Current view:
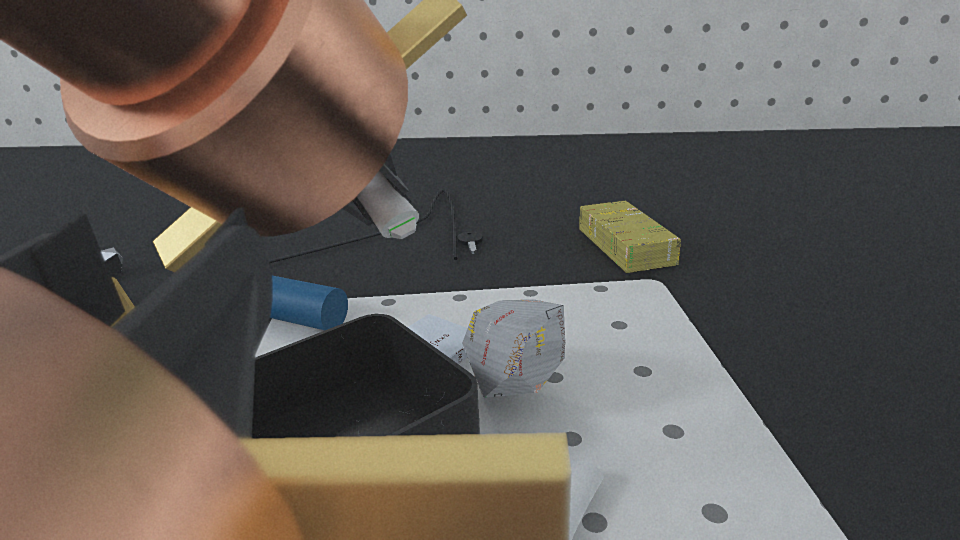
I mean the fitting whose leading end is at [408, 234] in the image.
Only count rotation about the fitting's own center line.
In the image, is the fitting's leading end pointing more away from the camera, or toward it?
toward

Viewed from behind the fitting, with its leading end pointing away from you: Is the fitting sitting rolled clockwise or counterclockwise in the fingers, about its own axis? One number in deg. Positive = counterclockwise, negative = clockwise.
24

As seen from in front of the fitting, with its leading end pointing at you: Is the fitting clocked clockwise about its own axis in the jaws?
yes

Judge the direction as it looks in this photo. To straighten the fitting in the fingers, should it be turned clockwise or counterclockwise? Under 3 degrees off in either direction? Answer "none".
counterclockwise

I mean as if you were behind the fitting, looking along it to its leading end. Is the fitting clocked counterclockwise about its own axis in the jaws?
yes
